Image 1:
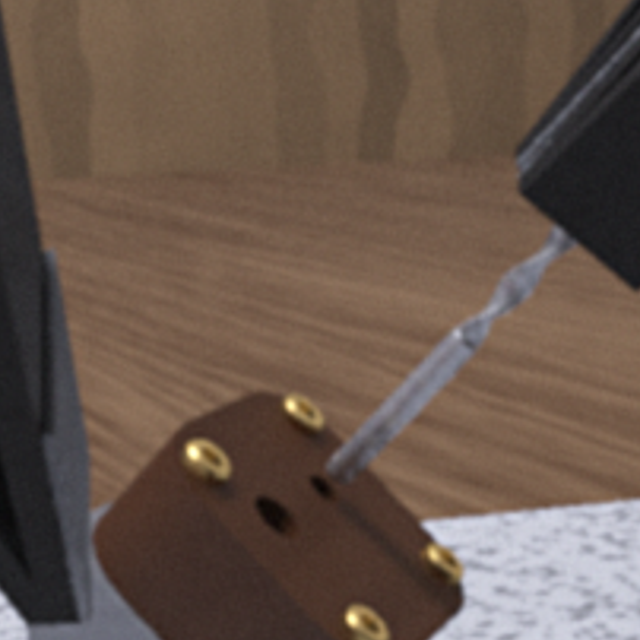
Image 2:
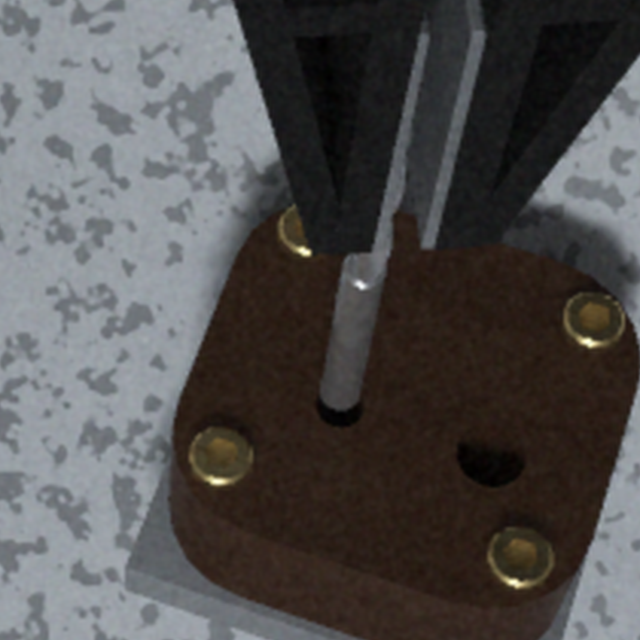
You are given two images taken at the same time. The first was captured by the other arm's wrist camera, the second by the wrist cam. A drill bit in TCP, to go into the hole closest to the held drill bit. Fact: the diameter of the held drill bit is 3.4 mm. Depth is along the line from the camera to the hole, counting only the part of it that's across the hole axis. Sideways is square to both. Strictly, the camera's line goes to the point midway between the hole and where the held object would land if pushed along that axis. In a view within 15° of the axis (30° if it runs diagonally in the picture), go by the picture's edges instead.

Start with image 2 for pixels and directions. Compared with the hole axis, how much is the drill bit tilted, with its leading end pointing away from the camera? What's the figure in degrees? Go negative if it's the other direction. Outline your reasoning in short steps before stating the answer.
If it were straight, the drill bit would be seen about 27° from end-on
It's seen about 27° from end-on
Its tail end leans 27 - 27 = 0°
=> 0
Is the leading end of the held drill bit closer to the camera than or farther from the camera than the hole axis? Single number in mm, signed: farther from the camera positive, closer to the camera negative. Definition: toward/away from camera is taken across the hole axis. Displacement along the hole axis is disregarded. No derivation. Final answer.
0.0
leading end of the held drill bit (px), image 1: (336, 475)
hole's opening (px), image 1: (324, 488)
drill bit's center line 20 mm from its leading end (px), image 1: (451, 354)
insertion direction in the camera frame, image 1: [-0.62, 0.62, 0.48]
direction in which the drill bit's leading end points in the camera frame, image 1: [-0.62, 0.62, 0.48]
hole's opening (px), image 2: (340, 405)
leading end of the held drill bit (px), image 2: (339, 394)
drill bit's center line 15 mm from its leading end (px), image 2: (355, 312)
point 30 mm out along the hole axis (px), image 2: (374, 233)
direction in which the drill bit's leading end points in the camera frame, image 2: [0.00, 0.47, 0.88]
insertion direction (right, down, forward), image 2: [0.00, 0.47, 0.88]
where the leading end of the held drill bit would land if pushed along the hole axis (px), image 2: (337, 404)
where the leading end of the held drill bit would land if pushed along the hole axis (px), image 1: (324, 488)
